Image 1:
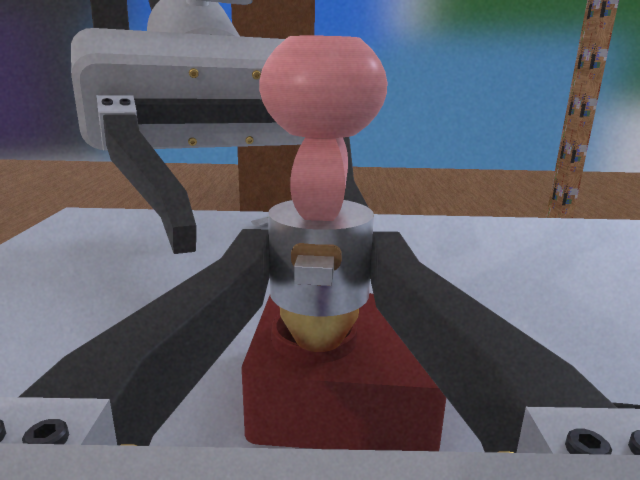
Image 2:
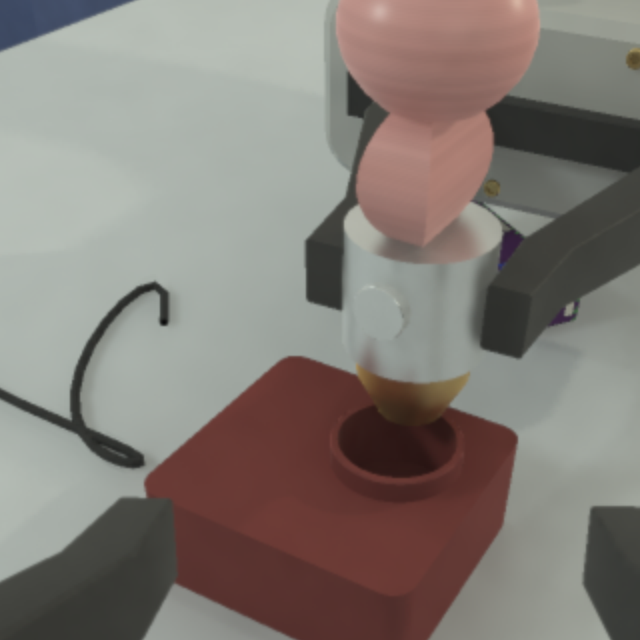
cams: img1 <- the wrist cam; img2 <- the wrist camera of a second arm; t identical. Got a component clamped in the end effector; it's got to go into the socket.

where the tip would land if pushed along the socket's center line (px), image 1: (318, 342)
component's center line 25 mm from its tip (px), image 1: (320, 268)
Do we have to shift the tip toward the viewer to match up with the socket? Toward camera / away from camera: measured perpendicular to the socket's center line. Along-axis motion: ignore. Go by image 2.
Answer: yes
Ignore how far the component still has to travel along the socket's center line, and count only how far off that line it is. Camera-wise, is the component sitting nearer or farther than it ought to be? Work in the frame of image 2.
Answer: farther
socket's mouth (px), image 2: (397, 438)
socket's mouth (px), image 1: (314, 324)
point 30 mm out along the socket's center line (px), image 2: (404, 317)
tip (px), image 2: (410, 405)
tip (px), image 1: (318, 339)
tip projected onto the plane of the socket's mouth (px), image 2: (410, 409)
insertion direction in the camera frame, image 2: [-0.03, 0.72, 0.69]
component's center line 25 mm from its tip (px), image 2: (417, 307)
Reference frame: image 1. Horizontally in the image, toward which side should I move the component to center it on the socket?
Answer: The left.
